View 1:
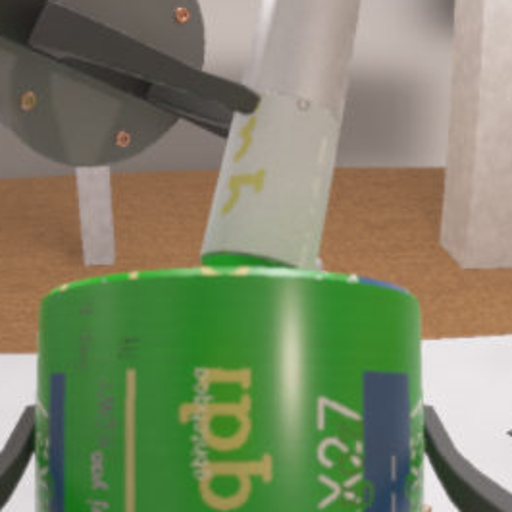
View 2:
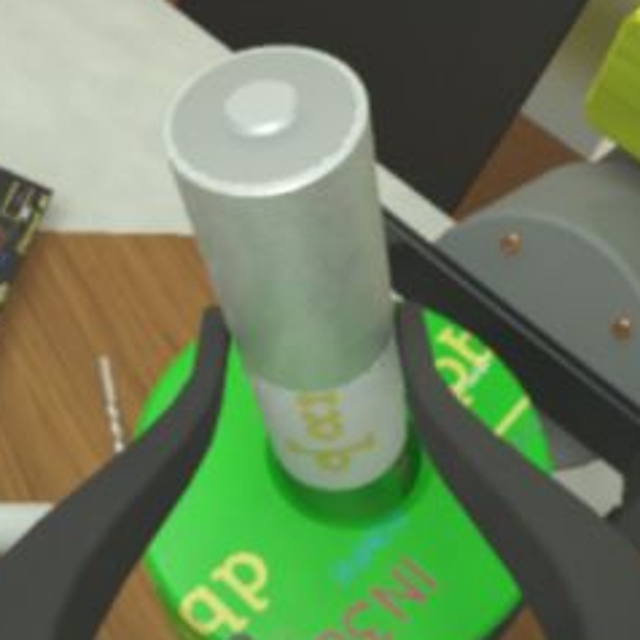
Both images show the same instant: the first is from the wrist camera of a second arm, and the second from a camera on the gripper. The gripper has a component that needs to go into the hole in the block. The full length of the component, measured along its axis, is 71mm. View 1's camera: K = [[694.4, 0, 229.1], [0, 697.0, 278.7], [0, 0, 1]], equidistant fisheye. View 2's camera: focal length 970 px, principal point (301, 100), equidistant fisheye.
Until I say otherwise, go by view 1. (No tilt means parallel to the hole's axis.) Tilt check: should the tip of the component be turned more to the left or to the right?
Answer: right

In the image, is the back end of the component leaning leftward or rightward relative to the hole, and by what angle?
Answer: Rightward, 12°

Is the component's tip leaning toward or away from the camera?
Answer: It's leaning toward the camera.

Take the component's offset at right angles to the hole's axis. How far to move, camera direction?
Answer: 0.9 mm toward the camera.

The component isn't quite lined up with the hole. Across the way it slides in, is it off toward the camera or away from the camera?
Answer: away

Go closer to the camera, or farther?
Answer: Closer.

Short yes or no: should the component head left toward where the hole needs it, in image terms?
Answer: Yes

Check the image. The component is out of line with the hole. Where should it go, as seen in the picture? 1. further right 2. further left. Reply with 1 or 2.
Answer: 2

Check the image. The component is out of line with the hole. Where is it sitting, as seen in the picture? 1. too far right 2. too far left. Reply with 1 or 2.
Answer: 1
